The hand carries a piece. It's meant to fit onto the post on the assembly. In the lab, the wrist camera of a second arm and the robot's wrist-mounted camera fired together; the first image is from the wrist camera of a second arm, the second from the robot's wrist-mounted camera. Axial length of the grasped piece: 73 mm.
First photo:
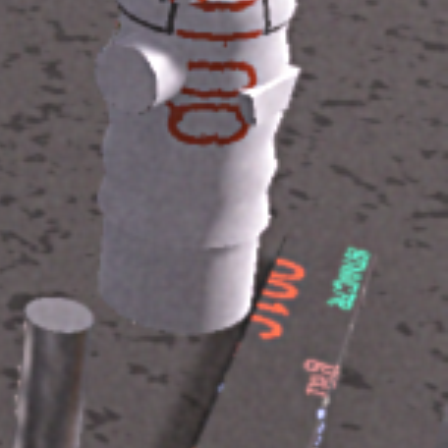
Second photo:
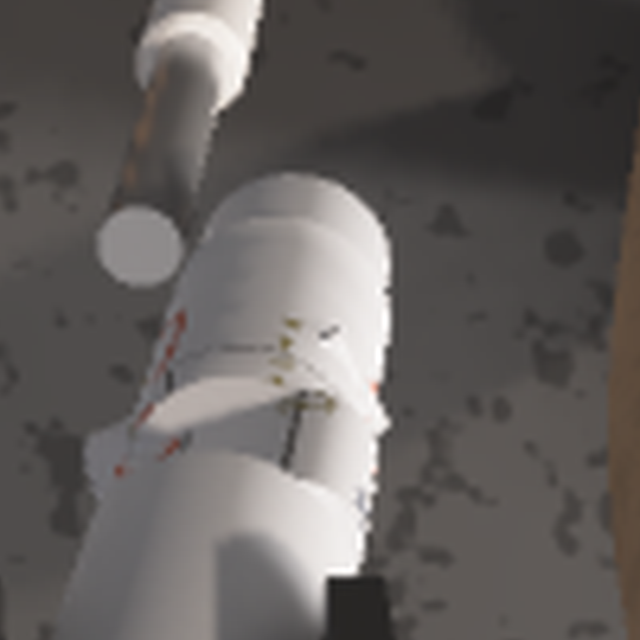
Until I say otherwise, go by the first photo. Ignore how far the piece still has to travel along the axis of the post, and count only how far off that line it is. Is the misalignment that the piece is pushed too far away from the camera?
Yes

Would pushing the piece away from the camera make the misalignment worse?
Yes

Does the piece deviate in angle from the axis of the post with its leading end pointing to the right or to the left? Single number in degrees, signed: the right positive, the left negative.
1

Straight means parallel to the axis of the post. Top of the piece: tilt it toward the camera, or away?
Away
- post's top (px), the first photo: [59, 314]
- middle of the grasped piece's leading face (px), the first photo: [173, 294]
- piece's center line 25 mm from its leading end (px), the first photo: [199, 37]
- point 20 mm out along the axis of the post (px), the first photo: [81, 106]
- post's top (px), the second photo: [140, 247]
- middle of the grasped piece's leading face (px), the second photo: [294, 259]
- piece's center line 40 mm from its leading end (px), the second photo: [221, 550]
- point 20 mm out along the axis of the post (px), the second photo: [105, 369]
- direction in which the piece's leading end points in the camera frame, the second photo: [0.18, -0.40, 0.90]
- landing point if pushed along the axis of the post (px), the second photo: [295, 255]
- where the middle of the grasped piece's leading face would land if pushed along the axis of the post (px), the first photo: [172, 302]

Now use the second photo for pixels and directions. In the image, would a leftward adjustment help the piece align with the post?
Yes

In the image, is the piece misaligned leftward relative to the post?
No
